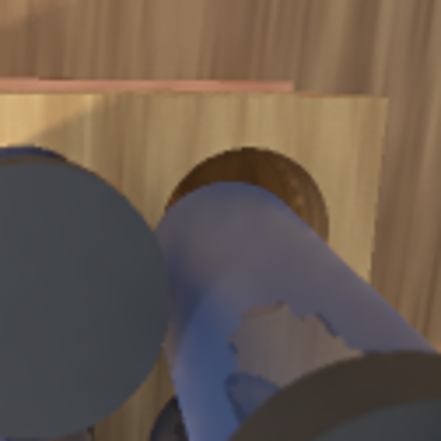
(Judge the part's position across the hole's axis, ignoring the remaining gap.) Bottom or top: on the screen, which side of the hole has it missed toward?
bottom
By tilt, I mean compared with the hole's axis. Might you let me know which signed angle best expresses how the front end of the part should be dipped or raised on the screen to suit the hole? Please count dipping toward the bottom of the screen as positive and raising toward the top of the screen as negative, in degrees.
+3°
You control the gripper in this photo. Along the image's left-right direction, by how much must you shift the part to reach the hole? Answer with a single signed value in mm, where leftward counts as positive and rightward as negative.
-3 mm
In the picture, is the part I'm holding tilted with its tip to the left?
No
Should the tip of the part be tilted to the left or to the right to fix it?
The tip should be tilted to the left.
